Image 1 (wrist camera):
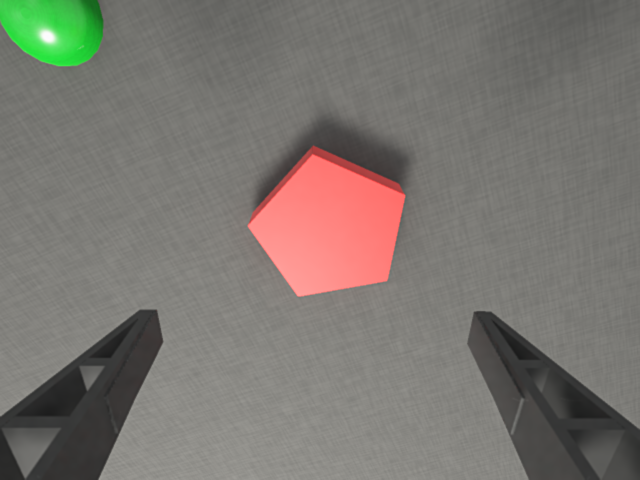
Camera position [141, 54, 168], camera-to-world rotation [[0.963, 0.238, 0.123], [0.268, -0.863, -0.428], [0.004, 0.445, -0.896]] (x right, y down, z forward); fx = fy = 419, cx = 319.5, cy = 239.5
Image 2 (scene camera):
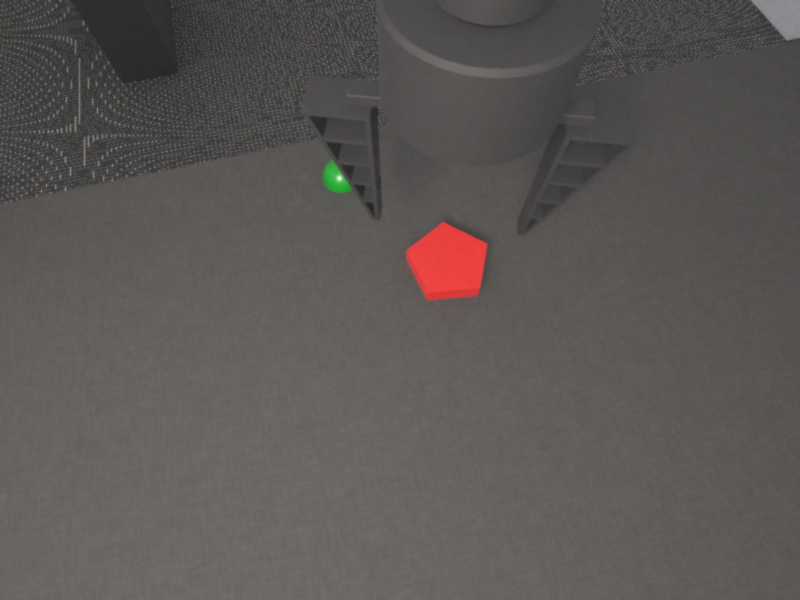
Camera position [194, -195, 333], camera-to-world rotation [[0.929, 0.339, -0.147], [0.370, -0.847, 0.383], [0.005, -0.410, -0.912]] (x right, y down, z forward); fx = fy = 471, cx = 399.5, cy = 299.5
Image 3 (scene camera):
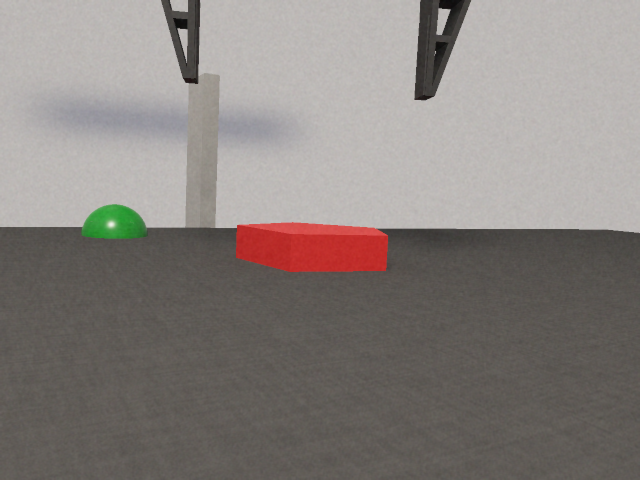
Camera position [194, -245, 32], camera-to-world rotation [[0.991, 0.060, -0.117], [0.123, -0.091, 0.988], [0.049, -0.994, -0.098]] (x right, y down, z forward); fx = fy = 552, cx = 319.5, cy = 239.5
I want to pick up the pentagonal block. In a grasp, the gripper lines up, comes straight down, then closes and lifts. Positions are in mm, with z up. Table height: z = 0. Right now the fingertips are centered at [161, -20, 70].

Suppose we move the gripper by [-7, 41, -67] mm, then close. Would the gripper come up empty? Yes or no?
Yes

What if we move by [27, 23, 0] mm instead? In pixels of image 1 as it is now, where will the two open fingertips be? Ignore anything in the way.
[270, 280] and [597, 282]

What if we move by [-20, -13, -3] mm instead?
[92, 339] and [388, 340]

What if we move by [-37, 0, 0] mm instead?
[27, 296] and [350, 298]
